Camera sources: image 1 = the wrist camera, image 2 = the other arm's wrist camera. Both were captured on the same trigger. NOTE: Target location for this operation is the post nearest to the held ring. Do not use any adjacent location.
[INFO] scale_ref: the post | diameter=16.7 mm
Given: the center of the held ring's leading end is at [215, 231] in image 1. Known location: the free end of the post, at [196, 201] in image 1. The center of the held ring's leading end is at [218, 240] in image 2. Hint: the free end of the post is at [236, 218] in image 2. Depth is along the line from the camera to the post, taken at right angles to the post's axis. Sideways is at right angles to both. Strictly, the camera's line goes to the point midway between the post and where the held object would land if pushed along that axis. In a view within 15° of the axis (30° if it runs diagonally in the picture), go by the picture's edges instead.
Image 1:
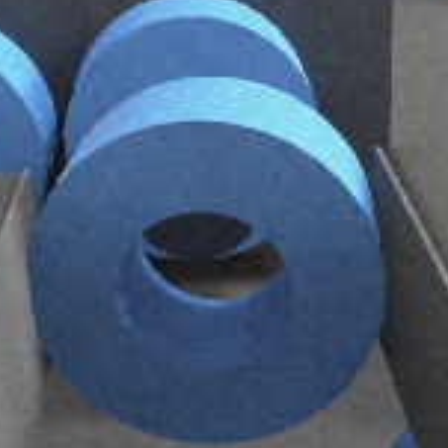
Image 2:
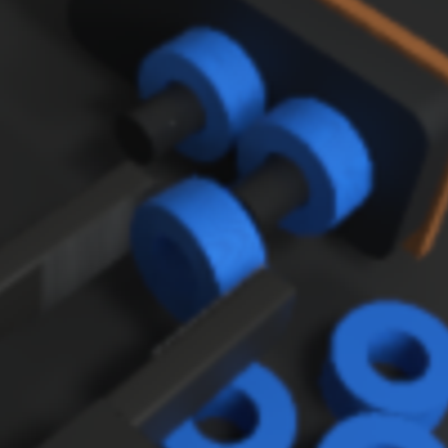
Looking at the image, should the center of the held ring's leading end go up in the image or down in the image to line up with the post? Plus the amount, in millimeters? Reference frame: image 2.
up, 2 mm
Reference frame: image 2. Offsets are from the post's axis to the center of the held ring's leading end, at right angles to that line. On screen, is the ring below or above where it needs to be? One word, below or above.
below
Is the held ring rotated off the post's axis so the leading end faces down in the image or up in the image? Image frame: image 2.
down
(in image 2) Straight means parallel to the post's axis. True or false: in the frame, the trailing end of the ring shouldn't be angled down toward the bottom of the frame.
False
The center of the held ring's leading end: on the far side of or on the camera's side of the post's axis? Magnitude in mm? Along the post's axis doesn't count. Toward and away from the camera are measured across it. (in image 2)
camera's side, 1 mm
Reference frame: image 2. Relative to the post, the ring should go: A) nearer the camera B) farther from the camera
B
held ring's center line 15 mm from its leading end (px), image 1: [204, 288]
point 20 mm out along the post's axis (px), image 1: [199, 272]
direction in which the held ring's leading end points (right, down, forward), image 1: [0.05, -0.41, 0.91]
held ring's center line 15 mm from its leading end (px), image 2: [177, 264]
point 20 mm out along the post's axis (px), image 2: [187, 255]
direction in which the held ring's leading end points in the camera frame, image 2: [0.77, -0.43, 0.47]
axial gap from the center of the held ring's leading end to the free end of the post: 10 mm
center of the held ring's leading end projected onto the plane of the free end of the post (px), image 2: [242, 221]
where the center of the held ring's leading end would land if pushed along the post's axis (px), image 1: [212, 199]
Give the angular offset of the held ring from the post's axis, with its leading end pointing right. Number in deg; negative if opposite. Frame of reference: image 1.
+6
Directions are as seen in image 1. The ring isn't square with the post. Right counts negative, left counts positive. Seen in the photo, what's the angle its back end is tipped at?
6°
